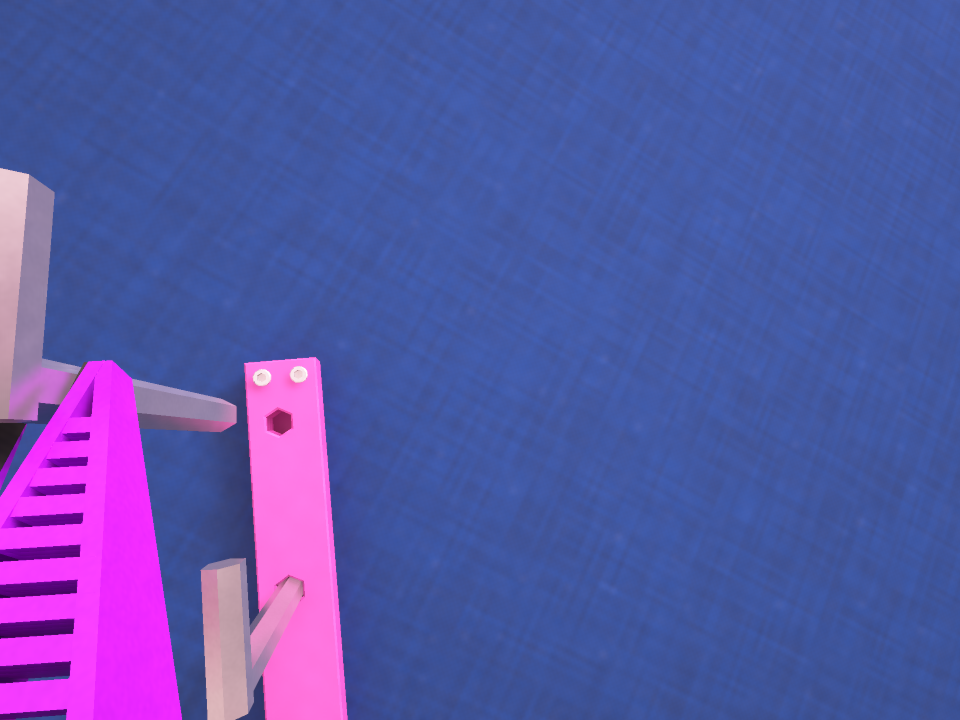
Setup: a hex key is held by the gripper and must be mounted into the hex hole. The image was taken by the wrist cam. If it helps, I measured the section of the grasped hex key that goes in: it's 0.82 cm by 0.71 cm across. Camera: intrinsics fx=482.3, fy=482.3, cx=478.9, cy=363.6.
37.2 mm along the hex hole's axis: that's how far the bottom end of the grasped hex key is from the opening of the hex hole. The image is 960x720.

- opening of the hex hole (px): (278, 422)
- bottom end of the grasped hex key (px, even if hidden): (221, 415)
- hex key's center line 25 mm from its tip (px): (173, 409)
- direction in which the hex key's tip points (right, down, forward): [-0.15, 0.16, 0.98]
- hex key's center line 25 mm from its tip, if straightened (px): (178, 412)
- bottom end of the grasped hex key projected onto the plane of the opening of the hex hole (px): (260, 418)
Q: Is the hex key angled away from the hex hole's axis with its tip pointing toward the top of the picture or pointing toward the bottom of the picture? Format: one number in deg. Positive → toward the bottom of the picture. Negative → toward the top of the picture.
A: +1
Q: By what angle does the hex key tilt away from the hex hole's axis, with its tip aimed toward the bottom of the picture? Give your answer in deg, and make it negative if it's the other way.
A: +1
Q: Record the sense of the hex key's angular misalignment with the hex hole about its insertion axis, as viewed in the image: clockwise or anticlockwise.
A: clockwise
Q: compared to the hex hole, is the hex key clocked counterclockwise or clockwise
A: clockwise
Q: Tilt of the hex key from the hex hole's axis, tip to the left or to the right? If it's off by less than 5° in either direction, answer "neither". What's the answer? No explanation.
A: neither
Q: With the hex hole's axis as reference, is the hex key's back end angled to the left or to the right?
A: left
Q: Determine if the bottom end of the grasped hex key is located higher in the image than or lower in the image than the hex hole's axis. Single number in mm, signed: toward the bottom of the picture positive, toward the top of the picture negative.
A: -1.3
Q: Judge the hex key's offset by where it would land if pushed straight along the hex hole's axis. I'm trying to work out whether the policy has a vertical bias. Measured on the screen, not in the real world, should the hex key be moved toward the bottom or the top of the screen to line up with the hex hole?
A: Bottom
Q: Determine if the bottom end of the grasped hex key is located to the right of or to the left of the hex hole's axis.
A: left
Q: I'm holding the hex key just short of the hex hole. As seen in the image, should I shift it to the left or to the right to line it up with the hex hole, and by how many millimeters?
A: To the right, 5.4 mm
